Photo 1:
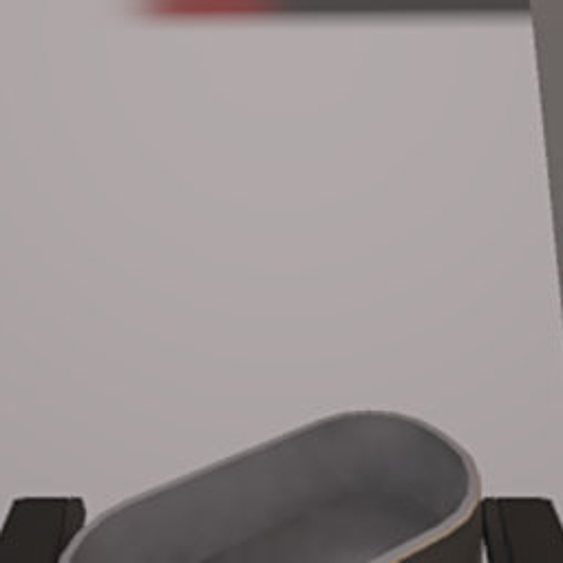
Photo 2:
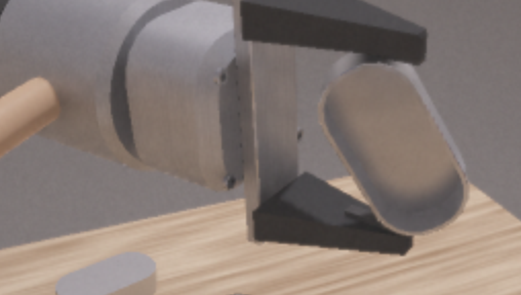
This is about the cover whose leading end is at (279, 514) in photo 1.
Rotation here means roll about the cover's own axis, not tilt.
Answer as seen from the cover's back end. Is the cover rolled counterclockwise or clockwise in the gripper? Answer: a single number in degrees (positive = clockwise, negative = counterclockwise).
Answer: +30.3
